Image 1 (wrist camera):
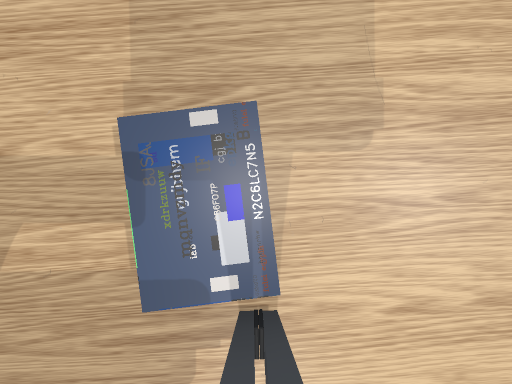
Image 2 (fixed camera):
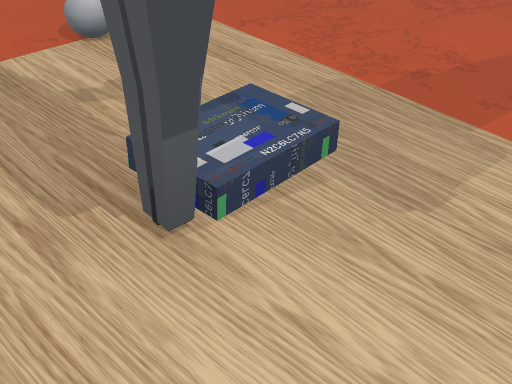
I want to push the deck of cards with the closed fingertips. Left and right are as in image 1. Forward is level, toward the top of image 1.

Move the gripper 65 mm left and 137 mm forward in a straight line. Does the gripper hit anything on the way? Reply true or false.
true
